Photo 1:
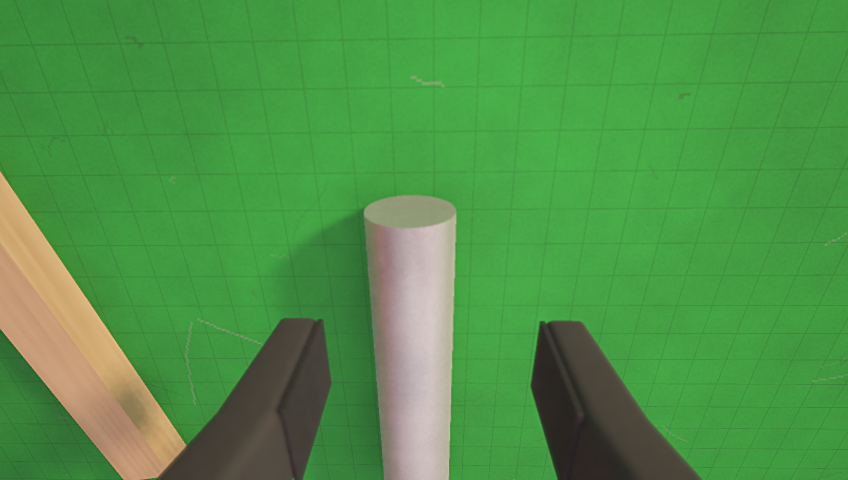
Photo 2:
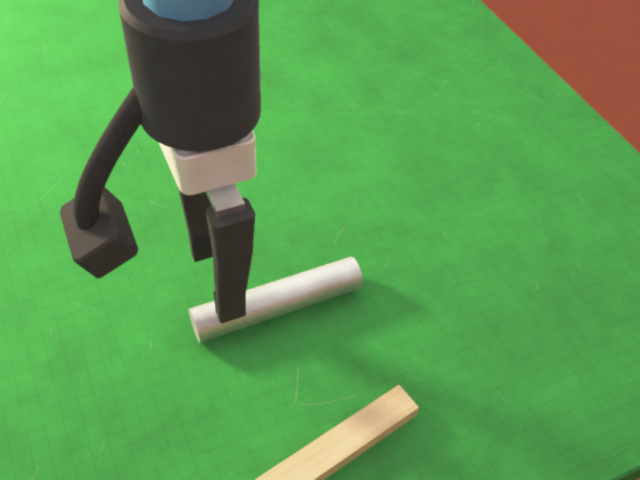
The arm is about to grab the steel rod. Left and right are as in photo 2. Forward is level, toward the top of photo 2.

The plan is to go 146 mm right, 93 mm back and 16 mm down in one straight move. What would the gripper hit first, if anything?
Nothing
